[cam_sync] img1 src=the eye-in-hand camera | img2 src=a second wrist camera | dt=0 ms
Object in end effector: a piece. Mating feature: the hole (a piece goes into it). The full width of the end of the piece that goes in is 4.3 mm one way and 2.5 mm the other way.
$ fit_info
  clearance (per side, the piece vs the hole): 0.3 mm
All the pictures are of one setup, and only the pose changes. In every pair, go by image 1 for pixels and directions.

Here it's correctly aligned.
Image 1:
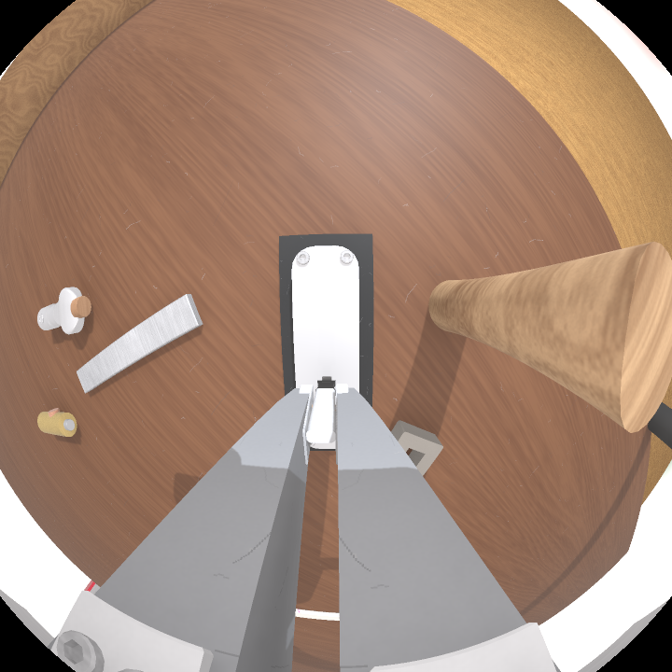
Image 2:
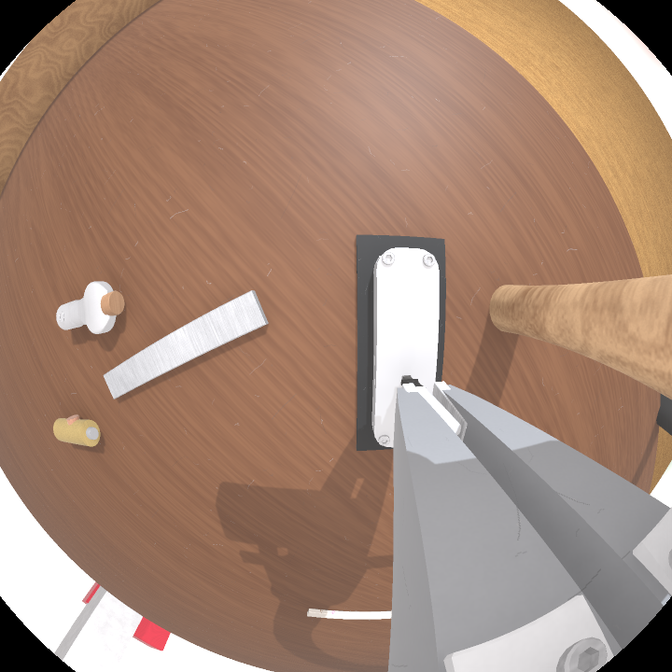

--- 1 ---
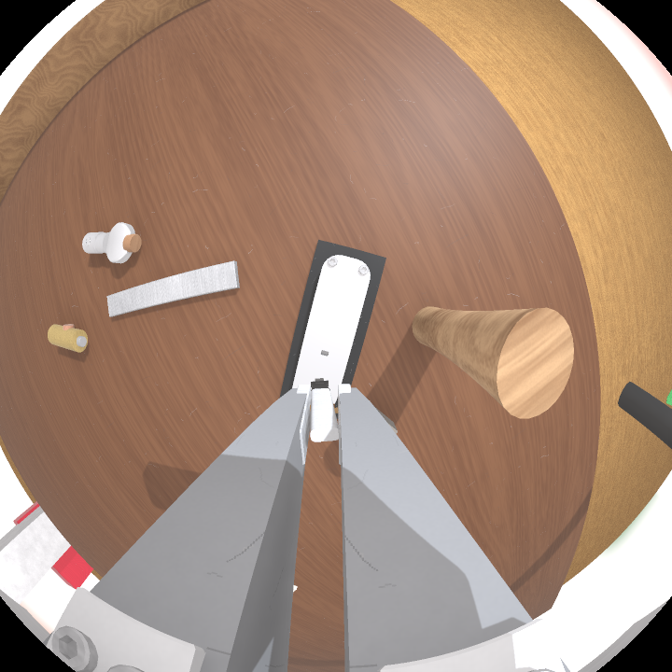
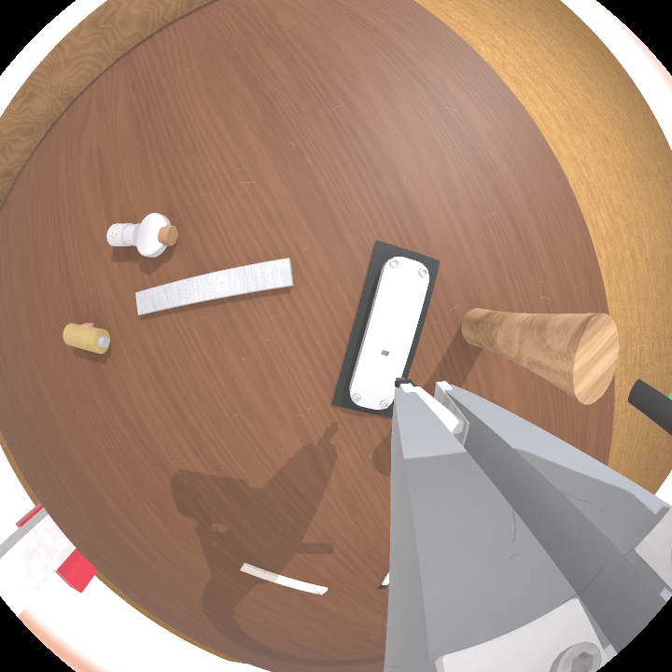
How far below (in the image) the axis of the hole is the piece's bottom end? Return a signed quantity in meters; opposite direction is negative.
0.004
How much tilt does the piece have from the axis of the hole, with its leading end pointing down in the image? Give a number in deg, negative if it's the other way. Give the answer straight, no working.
1
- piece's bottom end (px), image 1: [319, 380]
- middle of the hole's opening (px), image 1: [324, 353]

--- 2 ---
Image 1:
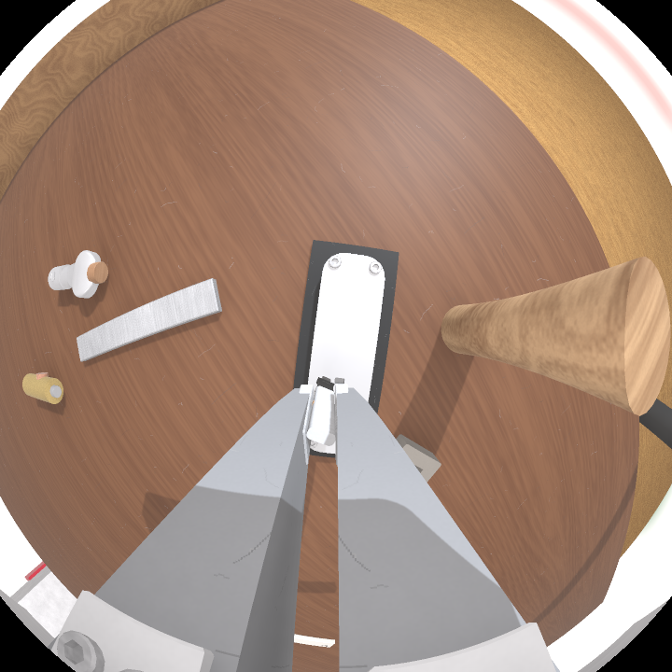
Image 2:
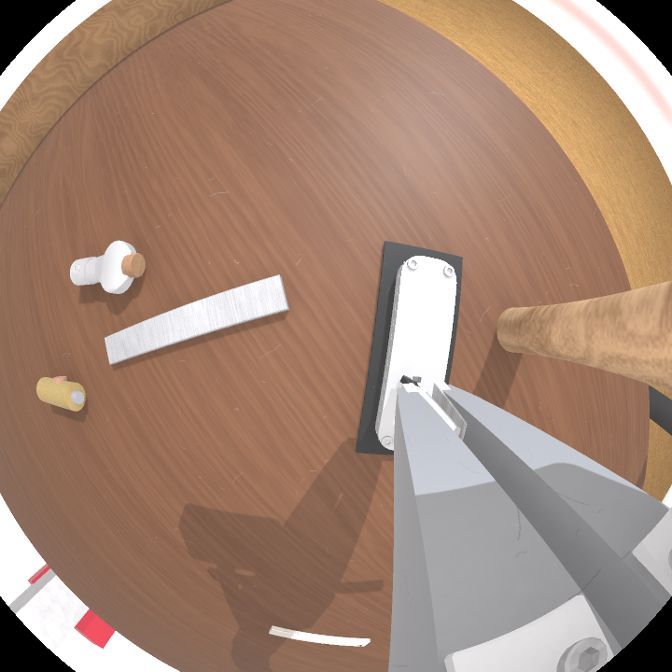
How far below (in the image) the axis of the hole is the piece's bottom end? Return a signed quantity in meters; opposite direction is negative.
-0.001
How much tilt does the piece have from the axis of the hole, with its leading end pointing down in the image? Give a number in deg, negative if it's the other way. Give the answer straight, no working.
-7
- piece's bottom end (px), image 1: [325, 379]
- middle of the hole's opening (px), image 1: [339, 381]
